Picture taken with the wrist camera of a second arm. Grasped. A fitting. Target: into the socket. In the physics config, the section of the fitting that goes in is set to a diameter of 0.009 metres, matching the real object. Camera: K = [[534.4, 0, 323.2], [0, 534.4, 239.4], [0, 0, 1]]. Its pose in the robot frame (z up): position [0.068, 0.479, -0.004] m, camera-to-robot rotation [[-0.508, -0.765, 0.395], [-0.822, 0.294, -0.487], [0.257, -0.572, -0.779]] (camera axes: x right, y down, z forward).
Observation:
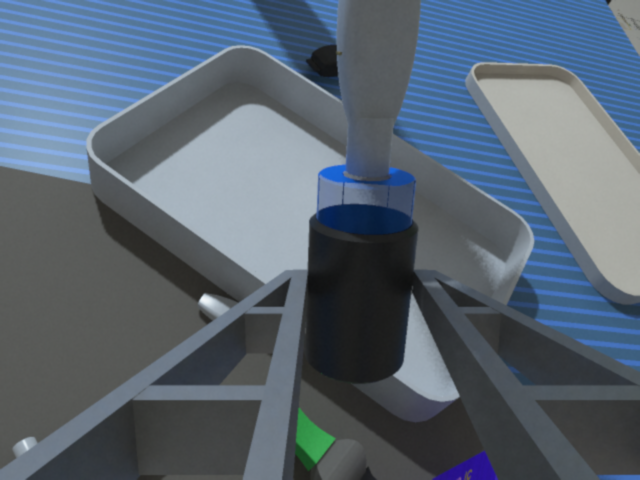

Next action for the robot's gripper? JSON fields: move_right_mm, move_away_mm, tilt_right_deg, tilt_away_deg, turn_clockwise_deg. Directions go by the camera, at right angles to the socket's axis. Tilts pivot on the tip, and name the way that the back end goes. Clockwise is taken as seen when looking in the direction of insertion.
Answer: {"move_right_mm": 0.0, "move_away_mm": 0.0, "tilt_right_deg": 0, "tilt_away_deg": 0, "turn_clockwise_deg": 0}
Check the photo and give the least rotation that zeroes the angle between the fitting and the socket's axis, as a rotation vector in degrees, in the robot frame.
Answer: [0, 0, 0]
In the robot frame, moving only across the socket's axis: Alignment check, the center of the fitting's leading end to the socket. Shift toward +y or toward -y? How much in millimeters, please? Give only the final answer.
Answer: 0.0 mm
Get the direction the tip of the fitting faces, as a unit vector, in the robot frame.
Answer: [-0.55, 0.14, -0.82]
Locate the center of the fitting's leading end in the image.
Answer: (367, 172)
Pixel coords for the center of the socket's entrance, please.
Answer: (367, 174)
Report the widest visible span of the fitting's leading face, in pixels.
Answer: 42
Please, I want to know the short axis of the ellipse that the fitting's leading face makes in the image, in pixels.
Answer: 10
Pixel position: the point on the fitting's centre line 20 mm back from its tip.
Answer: (374, 69)
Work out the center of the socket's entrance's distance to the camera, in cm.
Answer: 11.1 cm
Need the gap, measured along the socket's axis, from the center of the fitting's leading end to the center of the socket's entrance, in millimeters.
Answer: 0.5
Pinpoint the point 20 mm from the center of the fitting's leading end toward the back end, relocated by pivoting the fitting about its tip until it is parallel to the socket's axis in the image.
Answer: (374, 69)
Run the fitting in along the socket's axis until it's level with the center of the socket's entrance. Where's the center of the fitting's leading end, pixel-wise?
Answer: (367, 174)
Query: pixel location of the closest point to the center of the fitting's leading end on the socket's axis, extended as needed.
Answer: (367, 172)
